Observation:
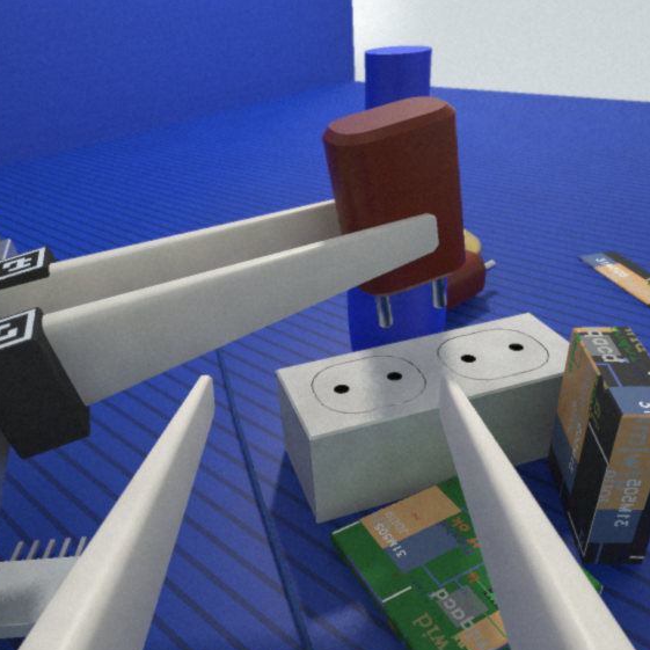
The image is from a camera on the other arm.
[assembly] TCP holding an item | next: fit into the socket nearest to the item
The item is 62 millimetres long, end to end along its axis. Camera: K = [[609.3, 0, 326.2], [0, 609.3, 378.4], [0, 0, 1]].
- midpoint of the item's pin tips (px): [413, 315]
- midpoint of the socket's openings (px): [368, 382]
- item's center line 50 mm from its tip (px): [392, 160]
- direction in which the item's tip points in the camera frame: [0.20, 0.79, 0.58]
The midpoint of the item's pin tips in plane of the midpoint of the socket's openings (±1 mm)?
no
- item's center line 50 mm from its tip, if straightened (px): [417, 154]
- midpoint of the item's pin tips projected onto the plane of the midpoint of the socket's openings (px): [411, 370]
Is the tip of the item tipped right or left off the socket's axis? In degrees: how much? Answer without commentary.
right, 8 degrees
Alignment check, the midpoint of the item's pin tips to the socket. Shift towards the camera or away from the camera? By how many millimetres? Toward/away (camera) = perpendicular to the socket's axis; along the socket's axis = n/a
towards, 7.4 mm
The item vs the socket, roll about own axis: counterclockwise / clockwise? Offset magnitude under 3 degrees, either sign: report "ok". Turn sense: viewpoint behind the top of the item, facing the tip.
ok
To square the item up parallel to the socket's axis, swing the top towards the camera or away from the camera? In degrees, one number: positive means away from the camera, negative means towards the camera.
3
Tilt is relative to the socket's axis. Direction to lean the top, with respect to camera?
Away from the camera.
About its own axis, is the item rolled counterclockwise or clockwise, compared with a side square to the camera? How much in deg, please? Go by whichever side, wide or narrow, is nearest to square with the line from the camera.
counterclockwise, 21 degrees
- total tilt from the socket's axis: 8 degrees
